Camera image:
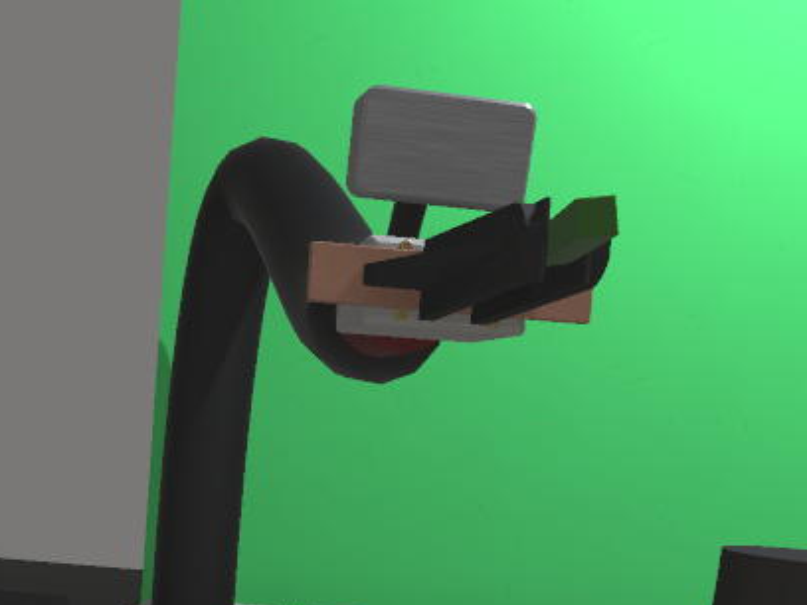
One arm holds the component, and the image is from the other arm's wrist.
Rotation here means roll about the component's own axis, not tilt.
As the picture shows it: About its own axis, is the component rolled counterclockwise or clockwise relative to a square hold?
Counterclockwise
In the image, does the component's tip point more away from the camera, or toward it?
Toward
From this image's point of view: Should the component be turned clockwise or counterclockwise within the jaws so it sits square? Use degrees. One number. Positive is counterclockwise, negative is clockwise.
-8.7
